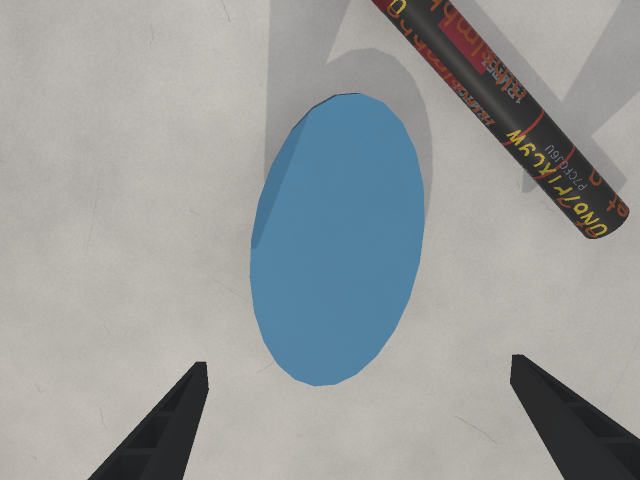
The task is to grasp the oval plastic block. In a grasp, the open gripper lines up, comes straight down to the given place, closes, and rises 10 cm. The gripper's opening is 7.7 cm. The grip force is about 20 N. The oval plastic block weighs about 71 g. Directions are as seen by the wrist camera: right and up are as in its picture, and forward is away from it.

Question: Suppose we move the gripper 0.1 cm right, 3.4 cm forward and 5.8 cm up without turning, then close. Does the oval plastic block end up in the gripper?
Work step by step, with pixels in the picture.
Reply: Open fingertips: (234, 164) and (477, 159)
Their height above the table: 1.1 cm
Way in: clear.
The fingers overlap it by 0.8 cm from their tips.
Width at the pads: 4.7 cm
Once gripped, the pads press on it about 20° from head-on.
Weight: about 71 g
Center of mass: (334, 242), 2.7 cm horizontally from the middle of where it's gripped
The pads can hold that.
Answer: Yes.

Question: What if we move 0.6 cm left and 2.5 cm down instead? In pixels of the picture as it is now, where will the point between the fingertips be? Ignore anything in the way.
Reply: (335, 470)

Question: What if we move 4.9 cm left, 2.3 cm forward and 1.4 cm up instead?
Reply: (189, 307)

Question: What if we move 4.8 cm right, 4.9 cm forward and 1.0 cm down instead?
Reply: (486, 366)

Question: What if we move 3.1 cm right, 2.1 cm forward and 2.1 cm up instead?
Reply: (460, 281)

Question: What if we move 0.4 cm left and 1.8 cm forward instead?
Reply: (341, 357)

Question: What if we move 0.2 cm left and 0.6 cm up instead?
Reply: (351, 346)
